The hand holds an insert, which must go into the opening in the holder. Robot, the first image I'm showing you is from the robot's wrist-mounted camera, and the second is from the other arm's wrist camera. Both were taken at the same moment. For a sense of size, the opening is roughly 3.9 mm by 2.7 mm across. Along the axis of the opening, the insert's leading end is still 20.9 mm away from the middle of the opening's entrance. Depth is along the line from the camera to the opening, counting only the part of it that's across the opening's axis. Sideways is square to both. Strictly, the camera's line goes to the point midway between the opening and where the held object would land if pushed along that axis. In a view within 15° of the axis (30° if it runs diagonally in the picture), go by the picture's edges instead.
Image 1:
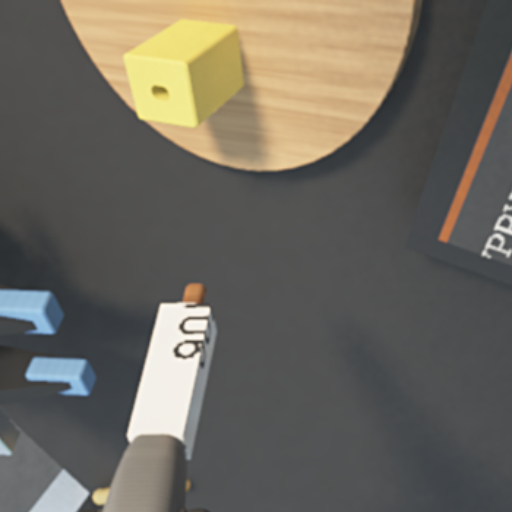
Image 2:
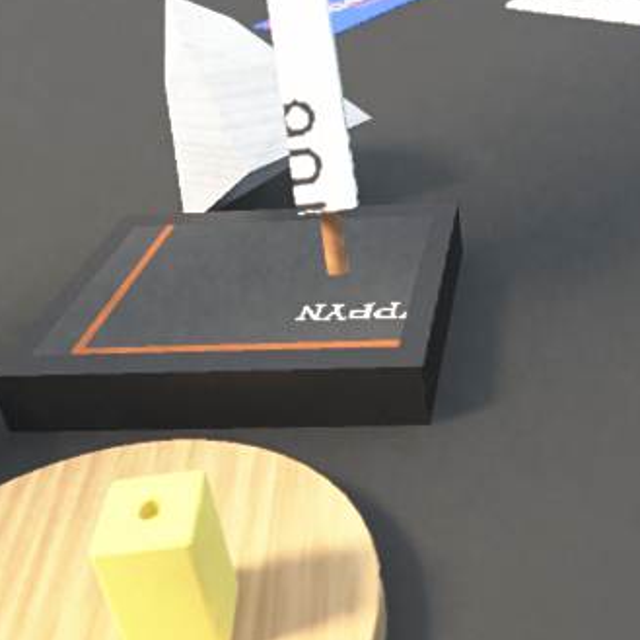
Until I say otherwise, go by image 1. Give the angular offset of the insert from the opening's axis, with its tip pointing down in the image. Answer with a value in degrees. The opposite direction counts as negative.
-13.9

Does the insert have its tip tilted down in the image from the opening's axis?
No

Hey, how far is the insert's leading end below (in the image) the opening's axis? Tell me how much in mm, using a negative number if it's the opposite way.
28

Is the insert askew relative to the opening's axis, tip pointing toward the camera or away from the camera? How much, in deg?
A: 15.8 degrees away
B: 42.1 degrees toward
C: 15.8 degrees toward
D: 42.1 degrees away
A

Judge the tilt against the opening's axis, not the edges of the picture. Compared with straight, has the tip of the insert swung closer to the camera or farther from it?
farther
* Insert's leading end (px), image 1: (196, 288)
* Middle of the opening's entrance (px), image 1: (160, 93)
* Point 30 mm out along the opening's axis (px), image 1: (51, 174)
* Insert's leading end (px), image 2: (338, 272)
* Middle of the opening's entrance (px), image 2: (149, 509)
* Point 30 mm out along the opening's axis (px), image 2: (75, 289)
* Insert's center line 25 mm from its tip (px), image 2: (307, 59)
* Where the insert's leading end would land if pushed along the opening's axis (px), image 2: (363, 412)
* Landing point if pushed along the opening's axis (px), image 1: (246, 226)

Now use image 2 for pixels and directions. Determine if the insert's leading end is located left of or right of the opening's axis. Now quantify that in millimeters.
Right, 28 mm

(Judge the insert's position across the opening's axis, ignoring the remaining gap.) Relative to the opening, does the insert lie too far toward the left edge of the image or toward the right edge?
It lies too far toward the right edge.
